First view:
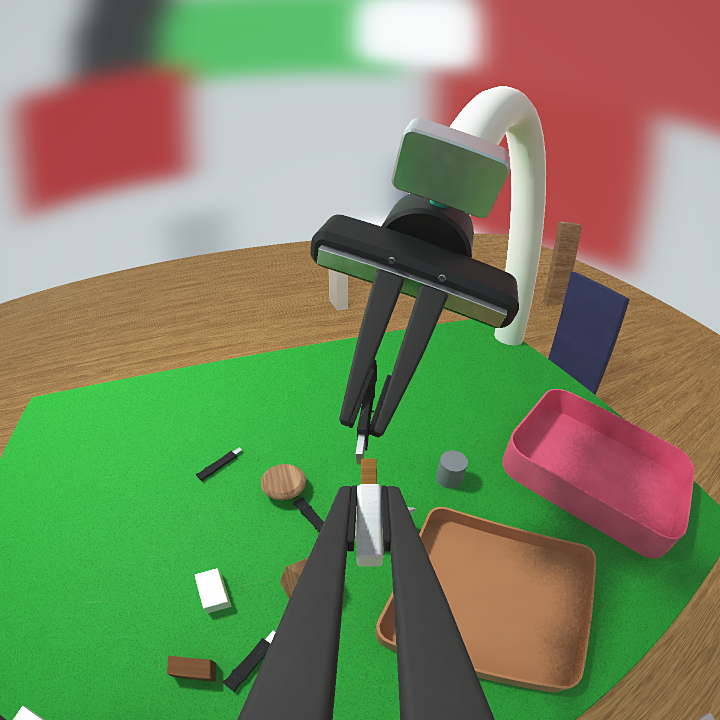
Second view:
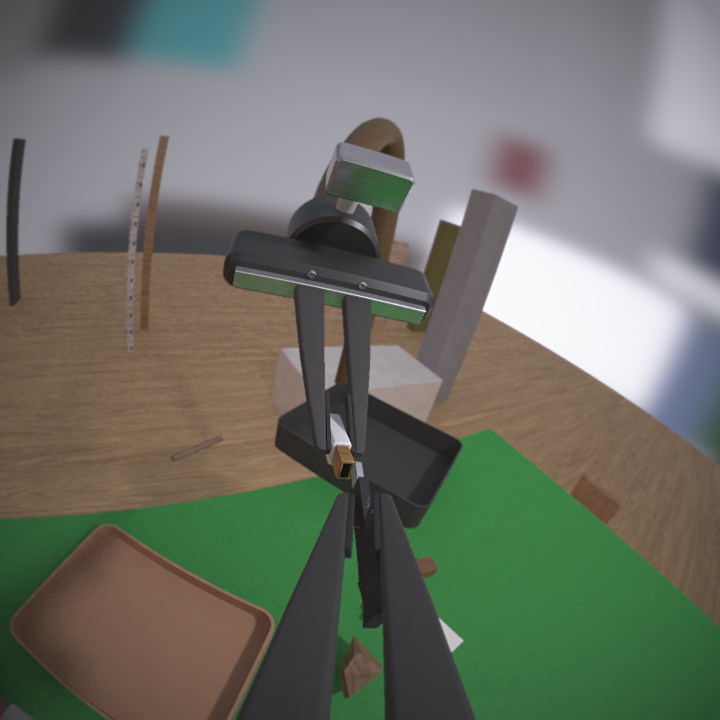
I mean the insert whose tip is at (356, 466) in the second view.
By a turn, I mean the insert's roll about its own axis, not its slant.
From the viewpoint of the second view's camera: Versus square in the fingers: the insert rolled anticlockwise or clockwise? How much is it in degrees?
Clockwise, 18°
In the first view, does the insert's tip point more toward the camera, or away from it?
Toward
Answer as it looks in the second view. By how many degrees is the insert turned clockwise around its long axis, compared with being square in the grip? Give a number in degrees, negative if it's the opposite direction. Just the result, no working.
18
